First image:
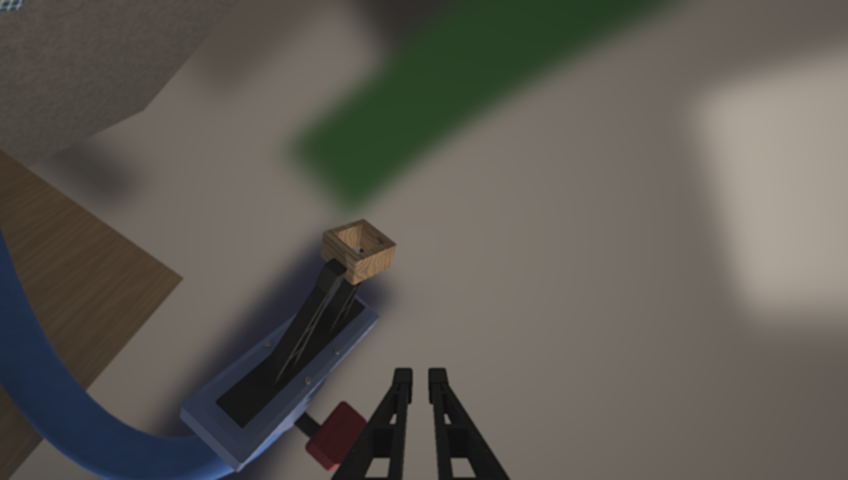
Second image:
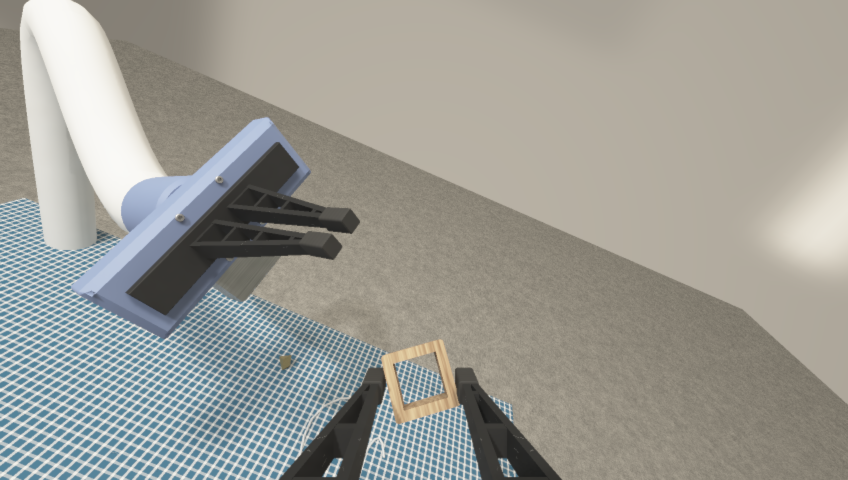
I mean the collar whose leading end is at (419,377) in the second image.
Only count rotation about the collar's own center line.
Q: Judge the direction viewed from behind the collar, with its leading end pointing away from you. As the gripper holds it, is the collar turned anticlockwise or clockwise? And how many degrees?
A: anticlockwise, 15°
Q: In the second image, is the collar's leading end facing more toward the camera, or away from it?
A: away
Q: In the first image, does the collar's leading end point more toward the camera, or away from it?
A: toward
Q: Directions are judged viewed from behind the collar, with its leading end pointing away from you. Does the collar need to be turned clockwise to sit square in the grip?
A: yes
